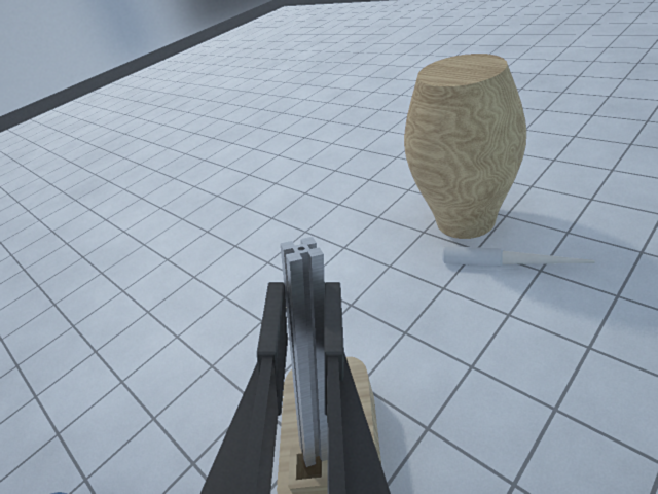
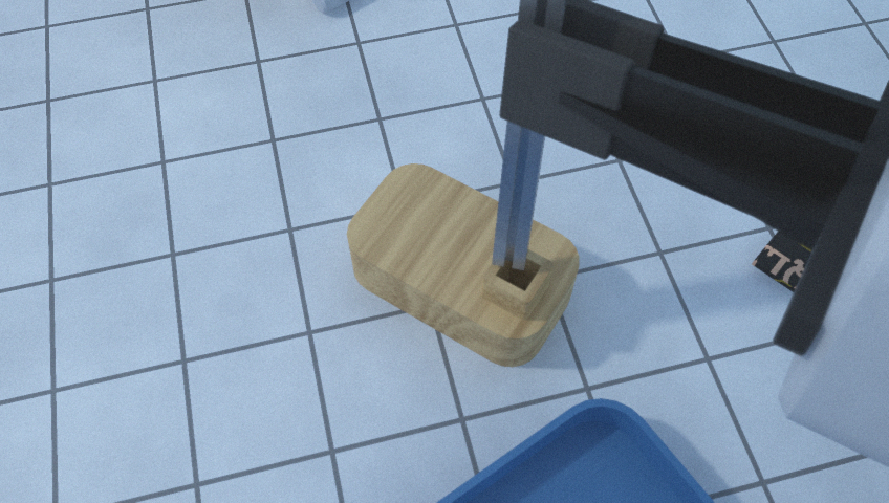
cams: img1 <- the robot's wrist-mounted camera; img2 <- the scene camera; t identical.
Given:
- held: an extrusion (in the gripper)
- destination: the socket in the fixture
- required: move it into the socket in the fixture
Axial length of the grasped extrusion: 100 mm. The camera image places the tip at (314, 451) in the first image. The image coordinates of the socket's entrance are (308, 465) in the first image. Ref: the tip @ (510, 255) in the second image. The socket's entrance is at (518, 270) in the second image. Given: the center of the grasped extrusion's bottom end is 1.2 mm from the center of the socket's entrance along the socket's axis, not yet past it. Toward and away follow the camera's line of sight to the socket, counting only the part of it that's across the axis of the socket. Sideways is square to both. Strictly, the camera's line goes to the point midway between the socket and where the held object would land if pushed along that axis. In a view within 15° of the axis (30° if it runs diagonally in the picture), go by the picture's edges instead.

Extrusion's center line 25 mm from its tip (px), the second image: (517, 197)
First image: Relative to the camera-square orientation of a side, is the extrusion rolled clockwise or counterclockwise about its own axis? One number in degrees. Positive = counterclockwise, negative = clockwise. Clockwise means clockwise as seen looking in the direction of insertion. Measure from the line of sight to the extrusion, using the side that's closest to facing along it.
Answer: 15
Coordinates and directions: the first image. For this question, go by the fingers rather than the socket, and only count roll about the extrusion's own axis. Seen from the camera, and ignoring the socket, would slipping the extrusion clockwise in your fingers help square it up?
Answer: Yes
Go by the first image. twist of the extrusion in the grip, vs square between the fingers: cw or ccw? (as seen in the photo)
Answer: ccw
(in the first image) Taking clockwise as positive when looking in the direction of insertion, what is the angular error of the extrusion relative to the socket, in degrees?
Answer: -20°
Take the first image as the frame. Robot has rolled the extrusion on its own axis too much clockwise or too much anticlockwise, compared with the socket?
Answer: anticlockwise
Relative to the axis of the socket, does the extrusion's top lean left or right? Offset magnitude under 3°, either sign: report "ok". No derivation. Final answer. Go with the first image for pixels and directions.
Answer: Right
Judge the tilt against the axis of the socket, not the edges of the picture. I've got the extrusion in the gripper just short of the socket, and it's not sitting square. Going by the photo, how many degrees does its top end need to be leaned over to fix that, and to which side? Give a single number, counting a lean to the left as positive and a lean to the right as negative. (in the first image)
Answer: 12°
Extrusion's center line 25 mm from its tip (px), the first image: (312, 413)
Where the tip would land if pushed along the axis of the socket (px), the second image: (510, 257)
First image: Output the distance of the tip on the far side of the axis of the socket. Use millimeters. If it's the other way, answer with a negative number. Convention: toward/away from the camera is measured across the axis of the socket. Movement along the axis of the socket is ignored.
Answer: 3
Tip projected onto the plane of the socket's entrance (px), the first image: (315, 453)
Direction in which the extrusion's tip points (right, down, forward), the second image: [-0.03, 0.68, 0.73]
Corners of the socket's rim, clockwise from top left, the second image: (512, 250), (541, 265), (525, 291), (495, 275)
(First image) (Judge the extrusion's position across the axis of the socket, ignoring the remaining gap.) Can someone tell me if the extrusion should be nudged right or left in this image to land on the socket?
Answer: It should be nudged left.
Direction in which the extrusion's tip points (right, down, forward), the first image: [0.03, 0.84, 0.55]
